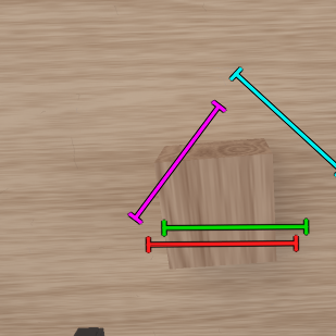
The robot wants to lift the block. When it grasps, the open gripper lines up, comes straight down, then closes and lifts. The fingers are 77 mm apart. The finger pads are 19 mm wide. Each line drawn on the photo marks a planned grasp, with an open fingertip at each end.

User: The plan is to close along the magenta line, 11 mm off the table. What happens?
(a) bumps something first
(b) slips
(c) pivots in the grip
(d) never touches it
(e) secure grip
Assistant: b
